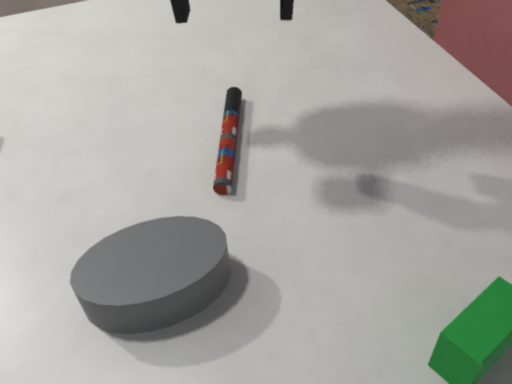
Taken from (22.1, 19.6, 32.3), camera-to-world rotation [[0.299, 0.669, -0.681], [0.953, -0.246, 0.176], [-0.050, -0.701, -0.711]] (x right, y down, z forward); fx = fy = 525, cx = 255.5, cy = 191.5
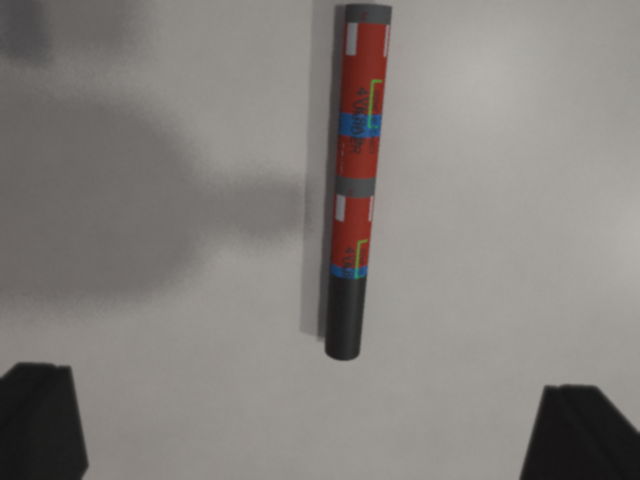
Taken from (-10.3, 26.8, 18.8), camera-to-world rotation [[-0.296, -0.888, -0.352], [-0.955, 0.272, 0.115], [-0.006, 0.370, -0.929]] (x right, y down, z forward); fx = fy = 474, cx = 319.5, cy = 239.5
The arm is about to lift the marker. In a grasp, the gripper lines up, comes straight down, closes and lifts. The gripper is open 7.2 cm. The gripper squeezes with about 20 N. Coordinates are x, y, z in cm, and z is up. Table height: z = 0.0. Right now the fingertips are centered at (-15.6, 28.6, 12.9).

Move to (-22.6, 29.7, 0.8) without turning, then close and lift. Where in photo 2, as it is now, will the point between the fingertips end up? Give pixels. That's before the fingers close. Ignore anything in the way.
(340, 351)

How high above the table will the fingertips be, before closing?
0.8 cm

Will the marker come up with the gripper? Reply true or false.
true
